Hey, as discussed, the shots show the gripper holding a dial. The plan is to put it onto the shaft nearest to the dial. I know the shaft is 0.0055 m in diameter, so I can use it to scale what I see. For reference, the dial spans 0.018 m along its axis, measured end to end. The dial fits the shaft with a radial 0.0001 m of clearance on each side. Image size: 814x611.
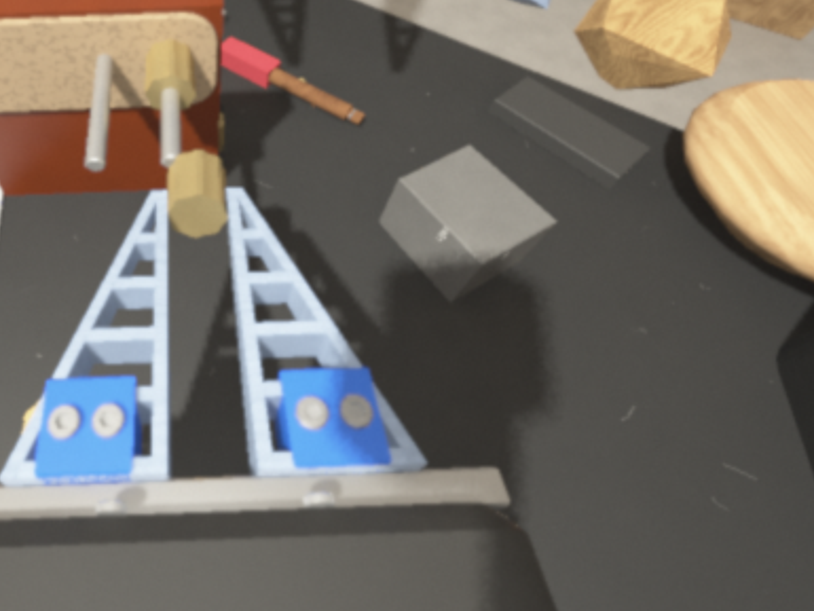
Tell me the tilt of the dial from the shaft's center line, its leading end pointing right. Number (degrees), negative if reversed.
2
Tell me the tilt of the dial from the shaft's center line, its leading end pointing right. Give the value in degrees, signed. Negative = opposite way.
2
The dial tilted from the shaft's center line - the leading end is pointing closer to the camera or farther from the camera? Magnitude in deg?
Farther, 10°
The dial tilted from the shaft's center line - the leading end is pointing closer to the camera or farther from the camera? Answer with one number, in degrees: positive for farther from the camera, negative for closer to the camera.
10
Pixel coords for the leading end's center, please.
[196, 171]
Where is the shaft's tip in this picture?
[171, 162]
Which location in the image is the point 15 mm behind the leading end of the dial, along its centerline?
[197, 209]
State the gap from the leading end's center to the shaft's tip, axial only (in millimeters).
1.5 mm
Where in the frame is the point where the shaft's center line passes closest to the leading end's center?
[171, 166]
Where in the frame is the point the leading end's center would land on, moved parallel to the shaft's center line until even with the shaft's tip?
[196, 166]
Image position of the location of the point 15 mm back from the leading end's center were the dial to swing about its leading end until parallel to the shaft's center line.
[199, 215]
